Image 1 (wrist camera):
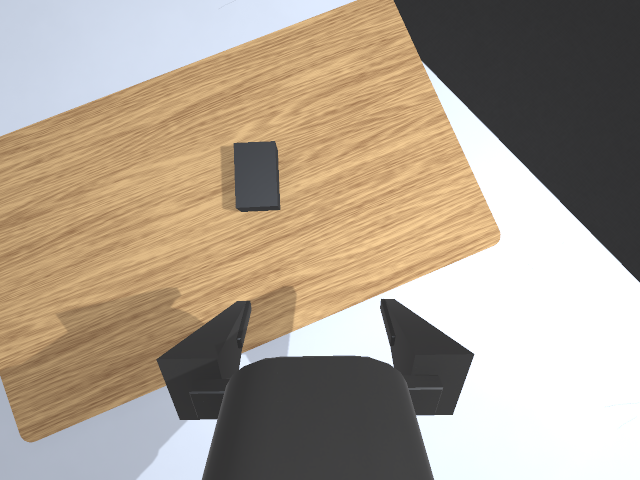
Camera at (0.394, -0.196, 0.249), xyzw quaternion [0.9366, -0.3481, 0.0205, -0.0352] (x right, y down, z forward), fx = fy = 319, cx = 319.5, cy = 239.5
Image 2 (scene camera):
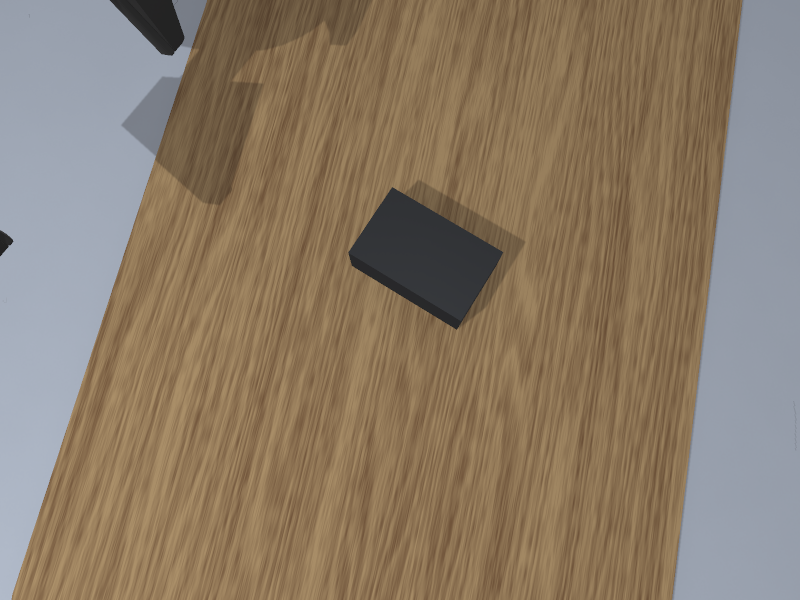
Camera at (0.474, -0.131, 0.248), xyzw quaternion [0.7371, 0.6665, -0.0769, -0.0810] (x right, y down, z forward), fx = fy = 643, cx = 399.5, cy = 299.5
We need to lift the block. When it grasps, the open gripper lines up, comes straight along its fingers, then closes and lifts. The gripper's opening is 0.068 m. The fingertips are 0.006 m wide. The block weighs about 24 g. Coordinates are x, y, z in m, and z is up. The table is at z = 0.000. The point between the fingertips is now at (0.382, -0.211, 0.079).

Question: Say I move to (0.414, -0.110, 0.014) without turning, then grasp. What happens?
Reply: It's held firmly, and lifts cleanly.
